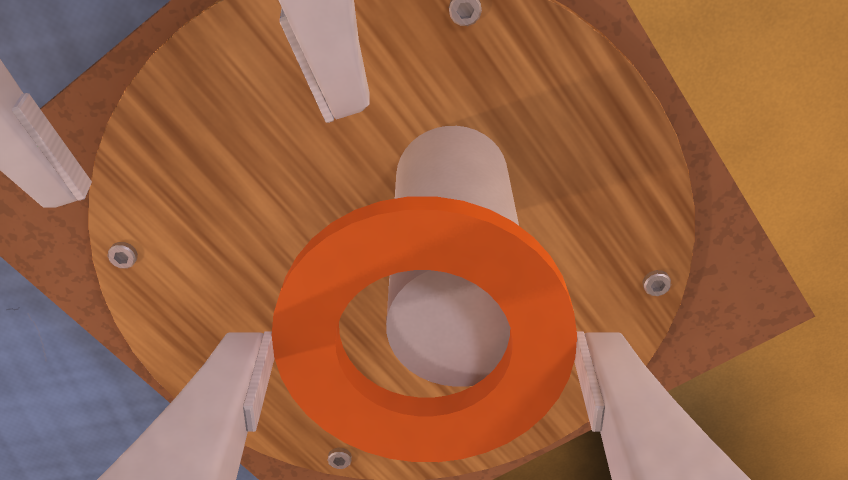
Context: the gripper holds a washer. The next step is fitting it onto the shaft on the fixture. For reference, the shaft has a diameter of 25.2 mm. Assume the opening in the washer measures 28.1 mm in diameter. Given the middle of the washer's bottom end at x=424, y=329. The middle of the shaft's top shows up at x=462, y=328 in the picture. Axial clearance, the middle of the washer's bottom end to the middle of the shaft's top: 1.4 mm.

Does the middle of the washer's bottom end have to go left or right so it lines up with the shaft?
Right

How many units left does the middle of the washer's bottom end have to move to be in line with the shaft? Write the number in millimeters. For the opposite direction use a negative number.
-6.2
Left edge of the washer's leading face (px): x=278, y=332

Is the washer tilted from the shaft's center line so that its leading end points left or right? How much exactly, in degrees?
Right, 1°
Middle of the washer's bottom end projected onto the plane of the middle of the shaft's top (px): x=424, y=324
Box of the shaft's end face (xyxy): [386, 263, 537, 386]
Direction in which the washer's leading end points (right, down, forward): [0.03, -0.46, 0.89]

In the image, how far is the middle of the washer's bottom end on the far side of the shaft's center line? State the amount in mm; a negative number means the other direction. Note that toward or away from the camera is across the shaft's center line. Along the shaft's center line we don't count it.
-1.0

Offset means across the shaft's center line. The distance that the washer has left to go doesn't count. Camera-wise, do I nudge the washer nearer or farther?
farther
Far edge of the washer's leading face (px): x=429, y=442
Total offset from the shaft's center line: 6.3 mm
